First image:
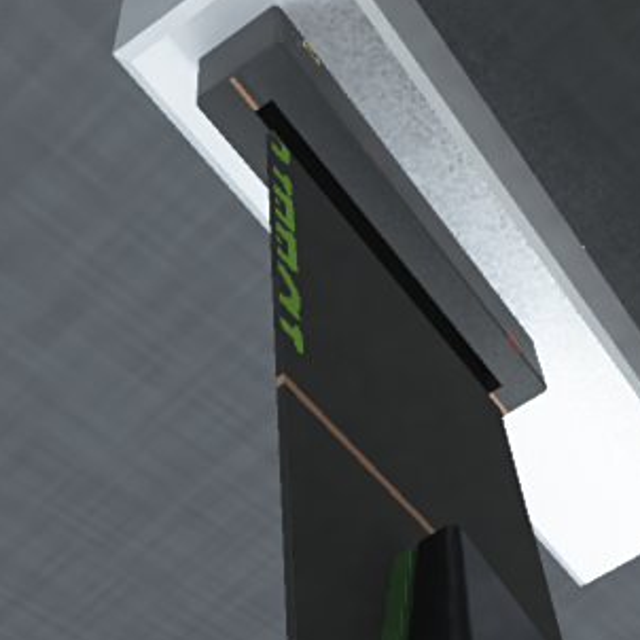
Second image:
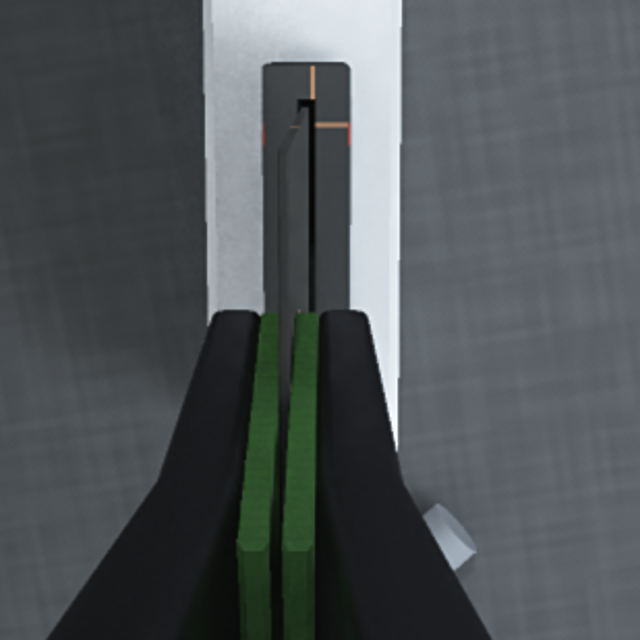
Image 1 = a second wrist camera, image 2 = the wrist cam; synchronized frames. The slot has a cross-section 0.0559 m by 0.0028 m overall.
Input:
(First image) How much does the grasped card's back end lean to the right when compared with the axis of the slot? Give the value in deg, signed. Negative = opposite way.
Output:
0.0

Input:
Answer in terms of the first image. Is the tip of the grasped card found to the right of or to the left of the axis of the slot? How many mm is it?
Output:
0 mm

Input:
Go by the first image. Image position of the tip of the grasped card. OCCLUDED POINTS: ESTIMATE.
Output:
(394,284)

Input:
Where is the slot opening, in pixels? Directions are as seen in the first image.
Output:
(390,261)

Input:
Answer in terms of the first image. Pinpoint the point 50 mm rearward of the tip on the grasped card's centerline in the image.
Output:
(438,527)

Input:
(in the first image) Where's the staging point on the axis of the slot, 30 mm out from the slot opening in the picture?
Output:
(412,385)

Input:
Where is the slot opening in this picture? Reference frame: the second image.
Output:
(306,278)

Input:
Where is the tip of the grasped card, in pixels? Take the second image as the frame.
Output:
(305,286)

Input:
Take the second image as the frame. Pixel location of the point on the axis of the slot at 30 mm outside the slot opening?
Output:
(302,319)

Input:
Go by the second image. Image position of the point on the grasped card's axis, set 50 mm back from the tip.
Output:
(296,367)

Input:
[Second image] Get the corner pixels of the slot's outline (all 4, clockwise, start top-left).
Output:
(297,98), (315,98), (316,450), (298,450)

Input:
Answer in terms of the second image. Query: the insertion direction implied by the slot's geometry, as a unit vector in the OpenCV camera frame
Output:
[0.00, -0.16, 0.99]

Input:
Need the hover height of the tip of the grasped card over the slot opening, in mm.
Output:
6 mm

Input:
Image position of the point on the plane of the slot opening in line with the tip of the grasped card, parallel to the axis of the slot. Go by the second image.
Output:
(306,278)

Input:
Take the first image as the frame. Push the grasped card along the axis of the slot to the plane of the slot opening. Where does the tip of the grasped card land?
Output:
(390,261)
